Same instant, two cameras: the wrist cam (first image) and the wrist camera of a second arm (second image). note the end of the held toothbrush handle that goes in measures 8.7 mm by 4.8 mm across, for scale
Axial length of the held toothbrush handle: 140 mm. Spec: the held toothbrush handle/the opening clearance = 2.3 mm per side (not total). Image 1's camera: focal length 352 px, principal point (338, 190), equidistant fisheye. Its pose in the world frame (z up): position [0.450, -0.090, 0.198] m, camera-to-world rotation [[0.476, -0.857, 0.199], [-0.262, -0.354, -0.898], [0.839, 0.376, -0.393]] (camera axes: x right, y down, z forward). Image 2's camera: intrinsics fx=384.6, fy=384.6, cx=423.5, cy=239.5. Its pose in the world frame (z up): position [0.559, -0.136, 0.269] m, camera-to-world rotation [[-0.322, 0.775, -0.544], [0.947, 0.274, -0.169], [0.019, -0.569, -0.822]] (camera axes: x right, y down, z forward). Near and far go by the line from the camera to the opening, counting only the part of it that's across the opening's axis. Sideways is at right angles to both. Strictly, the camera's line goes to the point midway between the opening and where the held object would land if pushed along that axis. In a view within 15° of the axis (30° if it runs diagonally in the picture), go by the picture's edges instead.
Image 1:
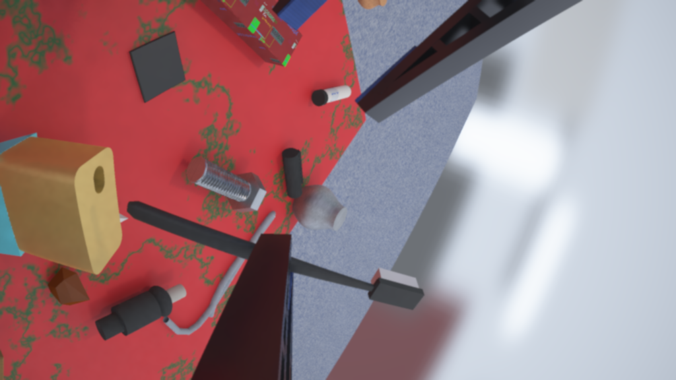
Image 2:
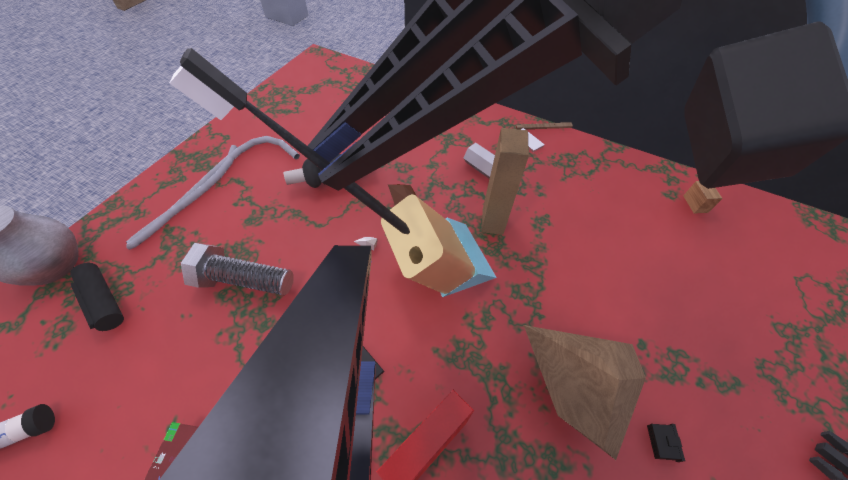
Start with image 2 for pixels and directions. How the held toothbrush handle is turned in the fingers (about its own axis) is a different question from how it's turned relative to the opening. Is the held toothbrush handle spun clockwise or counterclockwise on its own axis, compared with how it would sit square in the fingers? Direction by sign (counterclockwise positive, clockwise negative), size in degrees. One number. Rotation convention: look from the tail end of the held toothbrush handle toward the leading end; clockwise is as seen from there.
0
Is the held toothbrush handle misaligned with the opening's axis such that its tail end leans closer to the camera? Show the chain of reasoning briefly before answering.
Leading end at (407, 231)
50 mm back along its center line: (351, 186)
If it were straight, that would be at (356, 199)
The difference has a component of 12.6 px farther from the camera
At about 1.3 px/mm, that's 12.6 / 1.3 = 9.7 mm
Its tail end leans asin(9.7 / 50) = 11° that way, so its leading end points closer to the camera
=> no
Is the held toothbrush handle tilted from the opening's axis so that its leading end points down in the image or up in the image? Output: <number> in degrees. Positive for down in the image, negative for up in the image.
5
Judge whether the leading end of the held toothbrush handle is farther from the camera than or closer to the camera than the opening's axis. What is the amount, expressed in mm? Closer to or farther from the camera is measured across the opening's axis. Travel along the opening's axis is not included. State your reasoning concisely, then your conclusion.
Image 2: leading end at (407, 231), opening at (415, 255)
Image 1: leading end at (128, 206), opening at (99, 179)
Let g be the gap along the axis, d the offset away from image 2's camera, and s the offset downward in image 2
s ≈ -10.7 mm
In image 2 it looks 11.5 mm out along the axis: 0.58 g + 0.81 d + 0.03 s = 11.5
In image 1 it looks 14.7 mm out along the axis: 0.85 g + 0.46 d + 0.26 s = 14.7
Solving: g = 20.7 mm, d = -0.2 mm
=> closer, 0.2 mm
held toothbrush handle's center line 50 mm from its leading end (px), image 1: (235, 246)
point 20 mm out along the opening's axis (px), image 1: (135, 186)
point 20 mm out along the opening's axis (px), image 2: (399, 246)
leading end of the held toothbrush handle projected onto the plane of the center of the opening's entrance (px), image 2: (424, 241)
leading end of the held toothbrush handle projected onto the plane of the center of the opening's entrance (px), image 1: (89, 198)
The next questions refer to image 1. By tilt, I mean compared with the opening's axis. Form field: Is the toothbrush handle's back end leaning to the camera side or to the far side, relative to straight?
The back end leans 7° to the far side.
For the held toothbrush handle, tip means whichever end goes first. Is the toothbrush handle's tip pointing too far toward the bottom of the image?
No
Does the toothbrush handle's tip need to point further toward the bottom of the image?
Yes
